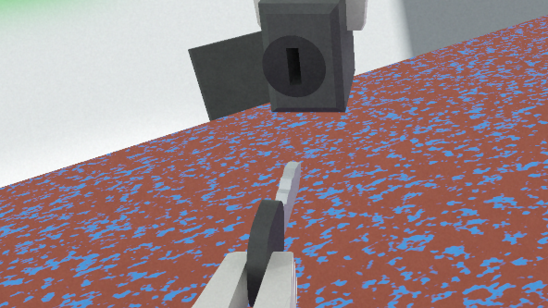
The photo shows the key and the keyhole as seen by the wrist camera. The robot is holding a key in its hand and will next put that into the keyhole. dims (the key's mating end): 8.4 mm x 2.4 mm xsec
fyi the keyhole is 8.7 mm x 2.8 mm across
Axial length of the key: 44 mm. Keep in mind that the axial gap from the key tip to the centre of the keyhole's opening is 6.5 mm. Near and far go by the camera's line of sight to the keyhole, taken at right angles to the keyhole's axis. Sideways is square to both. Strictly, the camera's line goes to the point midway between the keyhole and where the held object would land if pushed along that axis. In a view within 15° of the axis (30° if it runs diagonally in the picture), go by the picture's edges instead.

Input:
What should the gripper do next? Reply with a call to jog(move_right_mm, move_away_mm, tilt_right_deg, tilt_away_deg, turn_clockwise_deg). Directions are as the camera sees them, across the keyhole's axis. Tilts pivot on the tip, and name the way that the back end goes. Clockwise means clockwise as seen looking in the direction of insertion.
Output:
jog(-8.5, -20.1, 0, -4, -6)
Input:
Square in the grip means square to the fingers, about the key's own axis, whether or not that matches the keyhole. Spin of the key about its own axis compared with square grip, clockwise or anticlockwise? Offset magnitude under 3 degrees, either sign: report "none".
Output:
Clockwise
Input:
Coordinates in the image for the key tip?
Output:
[295, 166]
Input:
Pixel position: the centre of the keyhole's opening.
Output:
[294, 67]
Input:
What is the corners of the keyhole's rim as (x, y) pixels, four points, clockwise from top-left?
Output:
[286, 48], [298, 48], [302, 85], [290, 85]
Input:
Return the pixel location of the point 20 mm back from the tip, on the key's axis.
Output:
[279, 213]
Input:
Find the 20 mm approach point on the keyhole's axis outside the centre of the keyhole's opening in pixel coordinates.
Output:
[279, 98]
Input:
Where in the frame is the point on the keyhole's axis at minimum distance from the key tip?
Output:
[289, 76]
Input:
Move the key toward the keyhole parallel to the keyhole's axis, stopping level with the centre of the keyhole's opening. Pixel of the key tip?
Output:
[299, 154]
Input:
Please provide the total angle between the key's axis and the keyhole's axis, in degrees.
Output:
4
